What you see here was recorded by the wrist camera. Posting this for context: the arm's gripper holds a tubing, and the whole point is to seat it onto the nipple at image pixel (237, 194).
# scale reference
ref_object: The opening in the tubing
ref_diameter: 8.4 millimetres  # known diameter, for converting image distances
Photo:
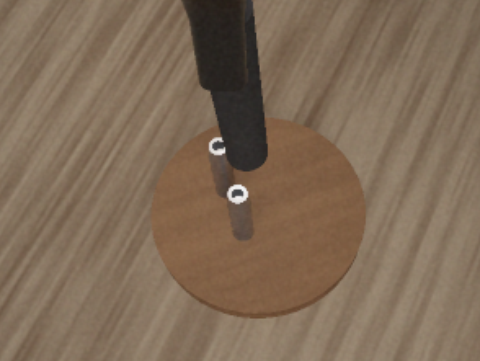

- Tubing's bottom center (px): (247,152)
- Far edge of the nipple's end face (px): (236,185)
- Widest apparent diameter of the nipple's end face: 20 px
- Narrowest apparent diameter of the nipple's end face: 18 px
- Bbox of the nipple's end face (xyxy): [227, 185, 247, 203]
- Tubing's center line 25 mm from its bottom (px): (237,99)
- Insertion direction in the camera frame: [0.01, 0.27, 0.96]
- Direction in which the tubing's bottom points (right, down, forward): [0.05, 0.23, 0.97]
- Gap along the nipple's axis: 15 mm
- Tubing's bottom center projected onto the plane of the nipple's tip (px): (249,178)
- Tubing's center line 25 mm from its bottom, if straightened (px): (241,96)
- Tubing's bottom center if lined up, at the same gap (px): (233,169)
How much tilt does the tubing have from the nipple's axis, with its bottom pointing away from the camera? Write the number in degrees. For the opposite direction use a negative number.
2
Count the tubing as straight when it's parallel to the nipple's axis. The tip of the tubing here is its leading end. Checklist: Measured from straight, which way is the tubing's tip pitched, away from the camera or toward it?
The tip is pitched 2° away from the camera.
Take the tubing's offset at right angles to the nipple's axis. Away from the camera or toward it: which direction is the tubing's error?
Away from the camera.
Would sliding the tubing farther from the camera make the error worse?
Yes
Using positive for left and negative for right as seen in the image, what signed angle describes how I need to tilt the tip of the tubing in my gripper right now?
2°
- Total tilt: 3 degrees
